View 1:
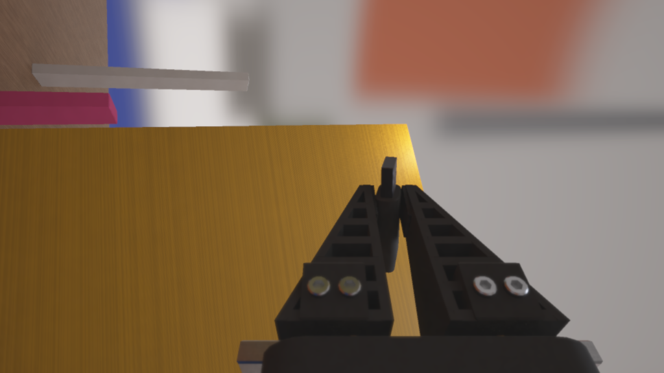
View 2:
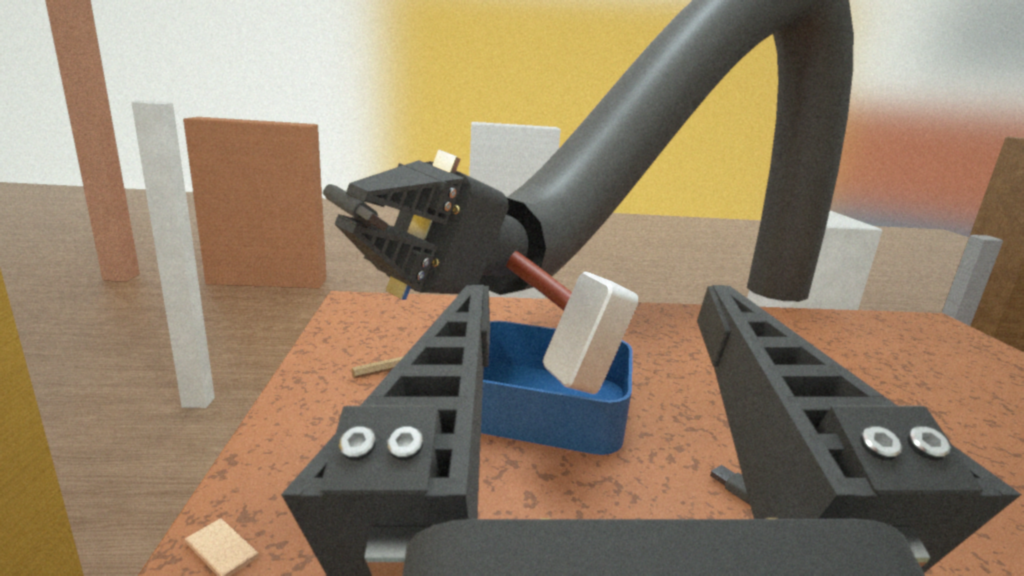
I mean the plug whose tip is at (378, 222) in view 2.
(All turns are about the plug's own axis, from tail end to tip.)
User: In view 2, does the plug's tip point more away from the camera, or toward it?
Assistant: toward

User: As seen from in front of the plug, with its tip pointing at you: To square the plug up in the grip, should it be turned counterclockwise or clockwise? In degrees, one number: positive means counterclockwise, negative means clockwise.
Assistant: 15

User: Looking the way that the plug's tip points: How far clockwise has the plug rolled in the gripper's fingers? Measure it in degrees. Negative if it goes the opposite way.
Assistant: -15
